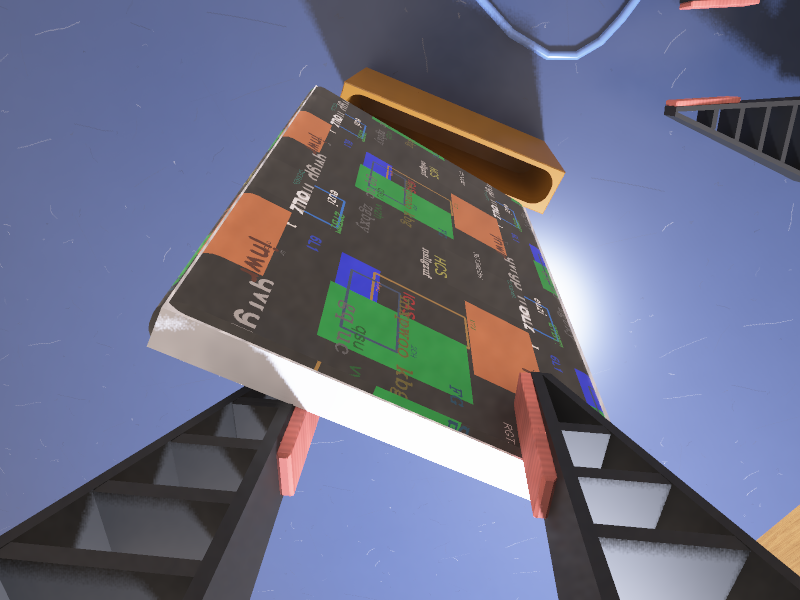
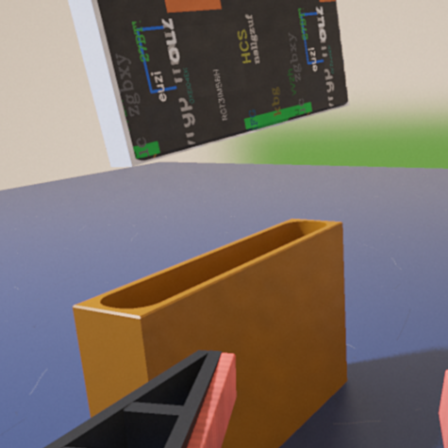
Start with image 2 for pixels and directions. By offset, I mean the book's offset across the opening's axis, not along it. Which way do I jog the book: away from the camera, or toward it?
toward
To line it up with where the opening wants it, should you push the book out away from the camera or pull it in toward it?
Pull in
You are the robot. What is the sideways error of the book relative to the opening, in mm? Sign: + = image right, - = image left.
+7 mm
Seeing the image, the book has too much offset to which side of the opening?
The right
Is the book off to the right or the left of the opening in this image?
The right
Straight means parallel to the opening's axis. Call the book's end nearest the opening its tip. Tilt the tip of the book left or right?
Left
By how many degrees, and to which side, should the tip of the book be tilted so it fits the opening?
6.3° to the left
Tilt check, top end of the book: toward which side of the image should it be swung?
Right
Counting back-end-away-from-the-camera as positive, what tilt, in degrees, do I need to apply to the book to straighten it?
2.1 degrees
